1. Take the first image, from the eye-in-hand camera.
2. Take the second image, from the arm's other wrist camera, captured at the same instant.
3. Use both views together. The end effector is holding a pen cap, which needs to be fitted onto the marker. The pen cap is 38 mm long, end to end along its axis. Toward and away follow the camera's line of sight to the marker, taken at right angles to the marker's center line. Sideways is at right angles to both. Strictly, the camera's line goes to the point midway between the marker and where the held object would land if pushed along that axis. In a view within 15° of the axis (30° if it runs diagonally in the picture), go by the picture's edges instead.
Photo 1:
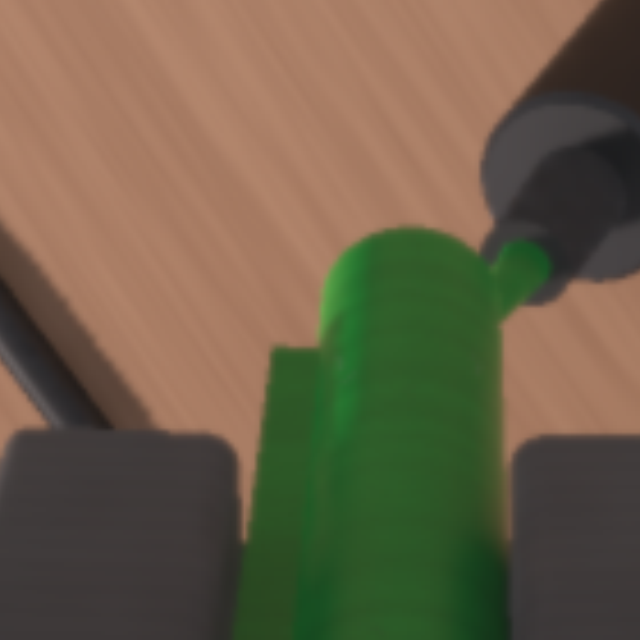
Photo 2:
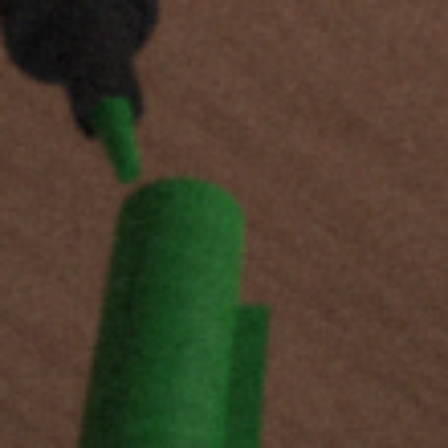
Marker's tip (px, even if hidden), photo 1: (485, 316)
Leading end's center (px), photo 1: (411, 301)
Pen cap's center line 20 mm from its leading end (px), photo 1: (404, 507)
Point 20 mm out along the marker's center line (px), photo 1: (346, 502)
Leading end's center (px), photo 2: (181, 221)
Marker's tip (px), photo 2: (129, 175)
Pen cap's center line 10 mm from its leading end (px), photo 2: (165, 337)
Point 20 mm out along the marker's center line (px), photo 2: (197, 399)
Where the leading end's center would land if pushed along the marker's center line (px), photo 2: (169, 186)
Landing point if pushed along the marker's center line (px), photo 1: (434, 272)
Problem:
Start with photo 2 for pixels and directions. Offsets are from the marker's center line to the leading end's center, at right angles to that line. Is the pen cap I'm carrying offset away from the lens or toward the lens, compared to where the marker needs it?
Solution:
It's offset away from the lens.
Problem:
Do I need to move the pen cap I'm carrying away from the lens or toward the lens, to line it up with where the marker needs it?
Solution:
I need to move it toward the lens.
